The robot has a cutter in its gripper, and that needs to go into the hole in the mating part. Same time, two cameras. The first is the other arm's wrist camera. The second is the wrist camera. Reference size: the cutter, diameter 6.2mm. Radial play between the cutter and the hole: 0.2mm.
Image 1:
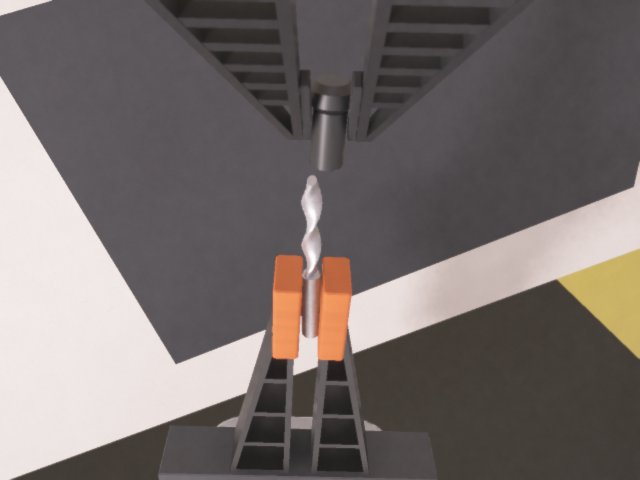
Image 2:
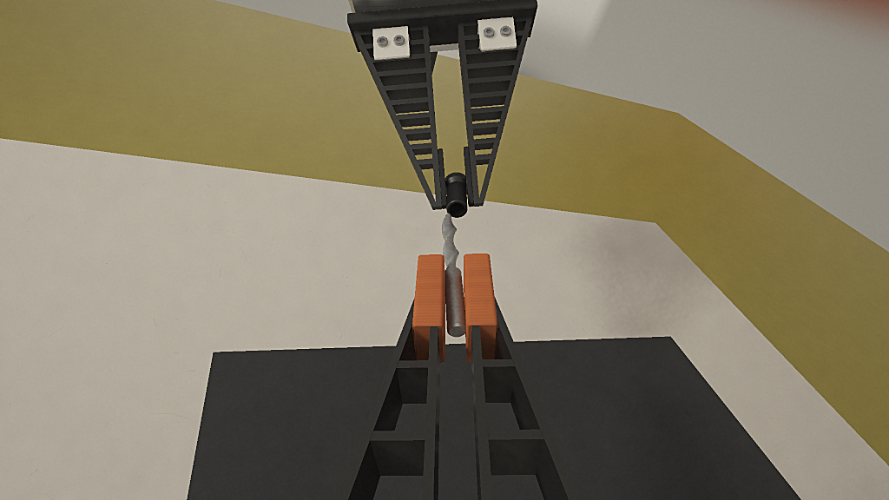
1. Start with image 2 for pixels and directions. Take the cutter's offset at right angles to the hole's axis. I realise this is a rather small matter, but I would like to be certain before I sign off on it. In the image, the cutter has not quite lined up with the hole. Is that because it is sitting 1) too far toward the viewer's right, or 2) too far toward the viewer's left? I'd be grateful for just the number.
2

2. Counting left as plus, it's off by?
3.7 mm

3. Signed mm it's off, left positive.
3.7 mm

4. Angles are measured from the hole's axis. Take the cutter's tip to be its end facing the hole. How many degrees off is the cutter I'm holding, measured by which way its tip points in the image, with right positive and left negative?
-3°

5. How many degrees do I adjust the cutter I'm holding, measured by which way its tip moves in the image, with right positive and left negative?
3°

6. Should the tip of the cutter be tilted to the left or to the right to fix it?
The tip should be tilted to the right.

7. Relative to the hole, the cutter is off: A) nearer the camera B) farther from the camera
B

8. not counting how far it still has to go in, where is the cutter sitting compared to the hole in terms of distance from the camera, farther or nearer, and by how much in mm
farther, 0.9 mm
